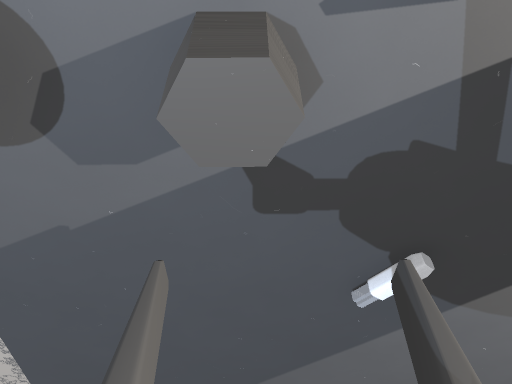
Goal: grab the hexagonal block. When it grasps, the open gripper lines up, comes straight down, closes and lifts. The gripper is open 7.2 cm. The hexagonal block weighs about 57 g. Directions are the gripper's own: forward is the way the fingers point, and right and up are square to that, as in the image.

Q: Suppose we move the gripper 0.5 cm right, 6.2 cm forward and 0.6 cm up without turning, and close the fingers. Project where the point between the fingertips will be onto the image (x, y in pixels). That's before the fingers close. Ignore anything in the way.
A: (285, 137)

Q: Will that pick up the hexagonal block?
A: No.
